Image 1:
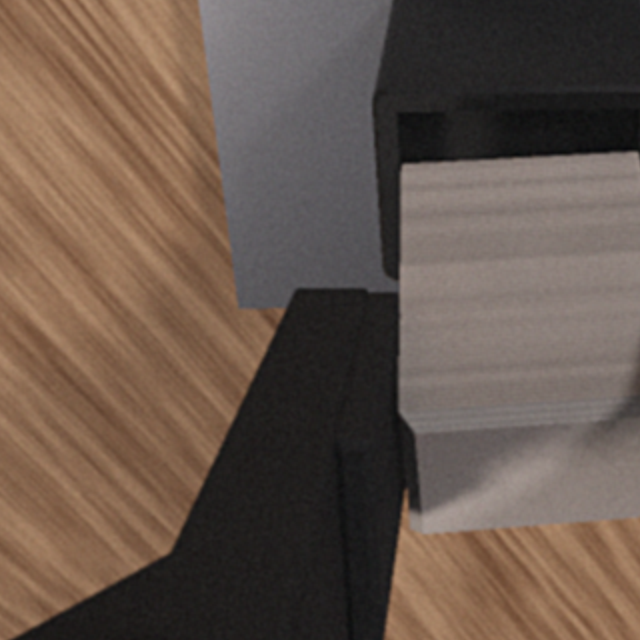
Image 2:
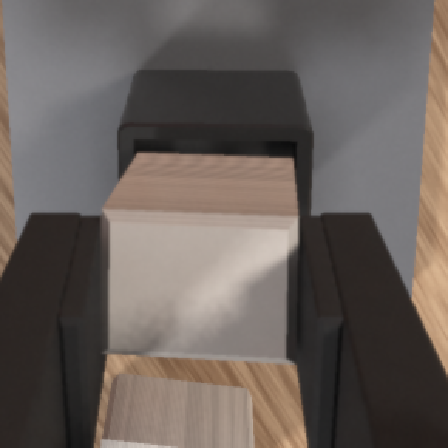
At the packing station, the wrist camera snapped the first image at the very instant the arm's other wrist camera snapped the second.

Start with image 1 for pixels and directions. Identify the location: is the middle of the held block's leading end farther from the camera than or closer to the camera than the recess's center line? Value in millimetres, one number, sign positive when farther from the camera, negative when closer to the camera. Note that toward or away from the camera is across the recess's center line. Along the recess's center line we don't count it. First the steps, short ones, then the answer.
Image 1: leading end at (519, 210), recess at (519, 189)
Image 2: leading end at (214, 210), recess at (214, 197)
Let g be the gap along the axis, d the offset away from image 1's camera, and s the offset to the right in image 1
s ≈ 0.0 mm
In image 1 it looks 1.7 mm out along the axis: 0.57 g + 0.82 d = 1.7
In image 2 it looks 1.6 mm out along the axis: 0.49 g - 0.87 d + 0.01 s = 1.6
Solving: g = 3.1 mm, d = -0.1 mm
Answer: -0.1

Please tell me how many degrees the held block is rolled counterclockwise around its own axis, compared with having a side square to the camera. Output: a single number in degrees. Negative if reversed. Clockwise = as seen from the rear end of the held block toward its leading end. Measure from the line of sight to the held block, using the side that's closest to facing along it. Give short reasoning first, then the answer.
Across its leading end, its midline runs from (418, 216) to (619, 204)
Square to the camera, that would run from (418, 220) to (619, 199)
So it's rolled about 4° clockwise
Answer: -4

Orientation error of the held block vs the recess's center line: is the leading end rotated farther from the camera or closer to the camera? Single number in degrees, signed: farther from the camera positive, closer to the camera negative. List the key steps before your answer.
If it were straight, the held block would be seen about 36° from end-on
It's seen about 48° from end-on
Its rear end leans 48 - 36 = 12° farther from the camera, so its leading end points closer to the camera
Answer: -12

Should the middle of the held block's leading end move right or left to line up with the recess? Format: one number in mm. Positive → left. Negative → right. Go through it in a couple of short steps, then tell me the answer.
Leading end at (519, 210), recess at (519, 189)
Gap along the axis ≈ 3.1 mm
Pushed straight in, it lands at (519, 188)
Its miss has a component of 0.0 px right
Scale that way ≈ 11.71 px/mm
Offset = 0.0 / 11.71 = 0.0 mm
Answer: 0.0

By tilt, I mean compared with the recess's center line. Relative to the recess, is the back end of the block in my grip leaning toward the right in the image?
Yes

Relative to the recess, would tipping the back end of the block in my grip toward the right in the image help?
No
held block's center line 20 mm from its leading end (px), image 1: (540, 428)
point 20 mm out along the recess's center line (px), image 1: (521, 355)
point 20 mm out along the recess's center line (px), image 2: (213, 295)
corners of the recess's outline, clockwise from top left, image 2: (133, 139), (297, 141), (293, 253), (136, 251)
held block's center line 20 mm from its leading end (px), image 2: (200, 275)
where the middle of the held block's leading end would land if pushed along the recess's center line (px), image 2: (214, 197)
